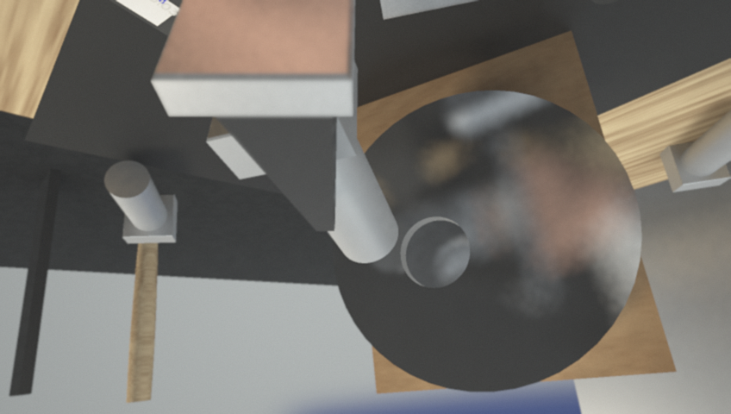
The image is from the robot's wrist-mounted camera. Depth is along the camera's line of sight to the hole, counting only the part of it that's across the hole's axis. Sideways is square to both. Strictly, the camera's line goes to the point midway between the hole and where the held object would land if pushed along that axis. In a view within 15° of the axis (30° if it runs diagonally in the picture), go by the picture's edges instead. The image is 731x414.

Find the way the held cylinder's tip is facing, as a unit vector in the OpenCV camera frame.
[0.29, 0.52, 0.80]
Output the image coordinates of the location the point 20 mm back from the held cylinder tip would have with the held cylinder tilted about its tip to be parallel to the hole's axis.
(345, 224)
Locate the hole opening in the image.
(434, 251)
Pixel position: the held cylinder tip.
(368, 235)
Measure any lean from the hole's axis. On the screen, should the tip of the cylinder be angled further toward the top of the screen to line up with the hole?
Yes
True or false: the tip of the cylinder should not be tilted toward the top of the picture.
False
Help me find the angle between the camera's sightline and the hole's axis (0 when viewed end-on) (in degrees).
20
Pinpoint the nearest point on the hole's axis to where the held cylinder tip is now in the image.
(426, 247)
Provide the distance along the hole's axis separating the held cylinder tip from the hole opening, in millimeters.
9.5
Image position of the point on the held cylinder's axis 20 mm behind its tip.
(353, 209)
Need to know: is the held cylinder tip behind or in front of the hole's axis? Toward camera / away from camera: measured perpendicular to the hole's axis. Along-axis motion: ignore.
behind
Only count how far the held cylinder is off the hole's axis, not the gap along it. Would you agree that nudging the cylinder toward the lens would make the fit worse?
No
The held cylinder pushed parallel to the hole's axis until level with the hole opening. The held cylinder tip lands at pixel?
(378, 239)
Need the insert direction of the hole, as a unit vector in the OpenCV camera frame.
[0.44, 0.25, 0.86]
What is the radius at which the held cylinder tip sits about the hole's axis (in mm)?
25.3
